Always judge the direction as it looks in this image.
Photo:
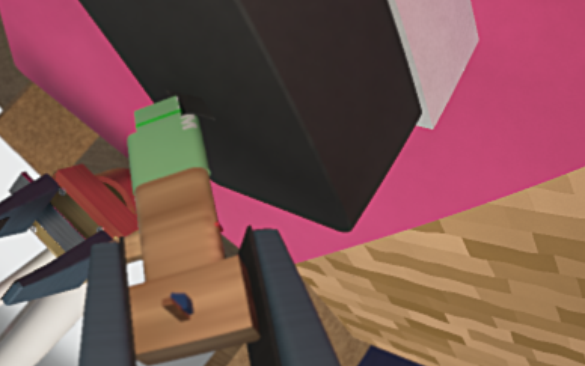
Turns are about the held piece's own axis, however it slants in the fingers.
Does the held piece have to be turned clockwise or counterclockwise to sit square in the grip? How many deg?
Clockwise, 25°
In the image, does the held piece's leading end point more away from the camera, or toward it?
Away
